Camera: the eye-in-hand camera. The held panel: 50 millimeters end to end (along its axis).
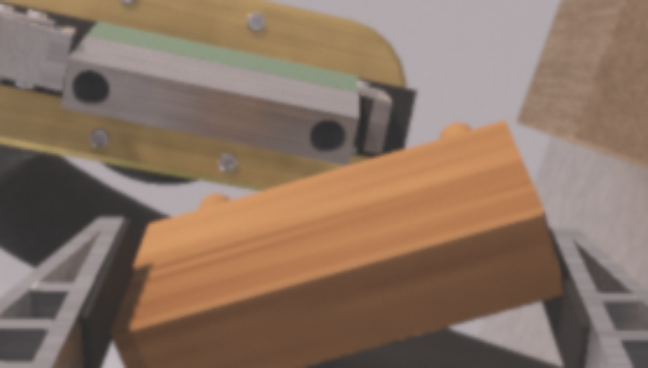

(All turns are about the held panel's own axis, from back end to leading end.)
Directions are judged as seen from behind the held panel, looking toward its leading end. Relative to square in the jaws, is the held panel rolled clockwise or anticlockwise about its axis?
Anticlockwise

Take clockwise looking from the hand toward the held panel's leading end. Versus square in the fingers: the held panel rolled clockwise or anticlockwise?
Anticlockwise
